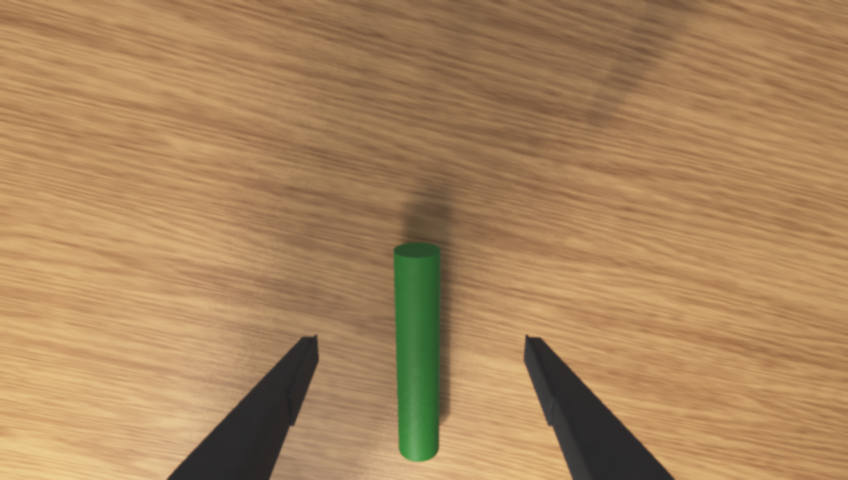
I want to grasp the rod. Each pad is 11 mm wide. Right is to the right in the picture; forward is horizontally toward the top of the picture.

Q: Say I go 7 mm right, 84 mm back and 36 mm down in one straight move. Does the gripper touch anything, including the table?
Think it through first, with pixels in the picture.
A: Path of the gripper's tip: [421, 347] to [437, 460]
Height above the table: 65 mm to 29 mm
Nothing is in the way.
Answer: No.
